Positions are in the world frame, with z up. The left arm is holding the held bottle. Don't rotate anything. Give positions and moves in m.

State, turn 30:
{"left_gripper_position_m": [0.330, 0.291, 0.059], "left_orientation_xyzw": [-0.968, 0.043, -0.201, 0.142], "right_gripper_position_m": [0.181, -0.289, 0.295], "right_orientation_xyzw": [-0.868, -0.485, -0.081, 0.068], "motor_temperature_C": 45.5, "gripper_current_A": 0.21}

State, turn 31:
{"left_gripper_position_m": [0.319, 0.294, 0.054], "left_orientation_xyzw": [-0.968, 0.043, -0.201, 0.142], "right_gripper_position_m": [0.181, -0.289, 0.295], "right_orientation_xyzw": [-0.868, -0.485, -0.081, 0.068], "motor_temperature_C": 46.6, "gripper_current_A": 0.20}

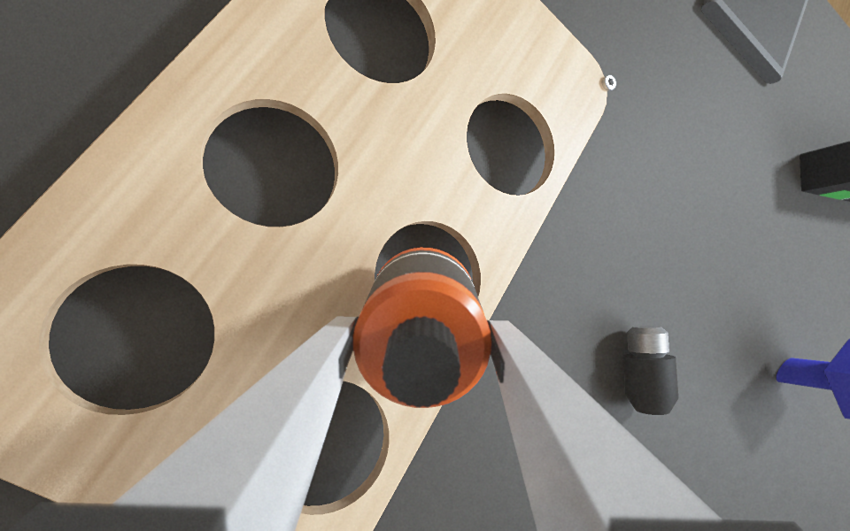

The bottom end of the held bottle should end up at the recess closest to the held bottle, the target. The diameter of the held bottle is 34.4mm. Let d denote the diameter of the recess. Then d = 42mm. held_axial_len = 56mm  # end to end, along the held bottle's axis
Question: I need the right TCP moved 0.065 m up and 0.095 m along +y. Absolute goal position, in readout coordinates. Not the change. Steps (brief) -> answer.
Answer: Now at [0.181, -0.289, 0.295]
Move by [0.000, 0.095, 0.065]
x: 0.181 + 0.000 = 0.181
y: -0.289 + 0.095 = -0.194
z: 0.295 + 0.065 = 0.360
So: [0.181, -0.194, 0.360]
